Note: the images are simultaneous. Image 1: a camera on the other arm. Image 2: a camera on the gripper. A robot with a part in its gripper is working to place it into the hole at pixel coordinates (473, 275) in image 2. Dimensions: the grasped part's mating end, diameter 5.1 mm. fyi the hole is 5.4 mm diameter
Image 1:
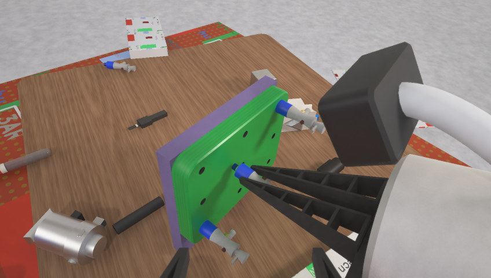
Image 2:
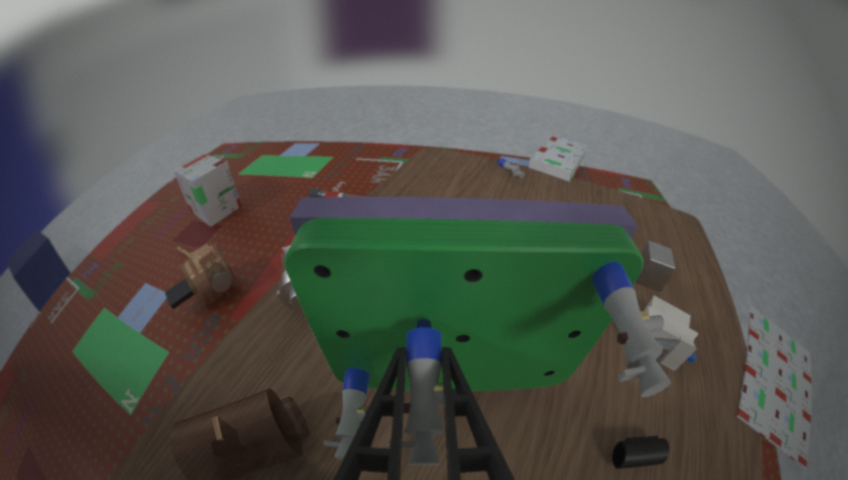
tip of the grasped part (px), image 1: (233, 165)
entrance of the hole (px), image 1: (245, 134)
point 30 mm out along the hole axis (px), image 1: (279, 154)
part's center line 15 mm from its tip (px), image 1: (249, 176)
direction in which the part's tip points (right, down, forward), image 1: [-0.81, -0.50, 0.31]
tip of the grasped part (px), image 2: (423, 322)
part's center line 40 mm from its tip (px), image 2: (423, 440)
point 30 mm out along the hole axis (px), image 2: (482, 367)
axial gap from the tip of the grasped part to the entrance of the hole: 0.2 cm
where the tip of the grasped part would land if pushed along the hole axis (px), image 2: (424, 317)
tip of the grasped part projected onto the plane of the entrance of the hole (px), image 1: (231, 164)

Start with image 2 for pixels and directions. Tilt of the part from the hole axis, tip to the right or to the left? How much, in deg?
left, 1°

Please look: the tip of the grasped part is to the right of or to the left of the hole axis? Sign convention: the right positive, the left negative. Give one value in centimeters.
-1.6

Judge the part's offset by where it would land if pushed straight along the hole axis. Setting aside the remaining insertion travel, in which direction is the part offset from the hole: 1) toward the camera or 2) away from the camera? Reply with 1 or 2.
2

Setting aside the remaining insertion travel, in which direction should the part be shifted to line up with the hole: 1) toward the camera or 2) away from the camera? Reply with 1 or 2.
1

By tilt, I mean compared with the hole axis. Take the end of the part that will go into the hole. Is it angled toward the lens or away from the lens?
Toward the lens

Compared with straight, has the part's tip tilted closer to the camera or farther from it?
Closer to the camera.
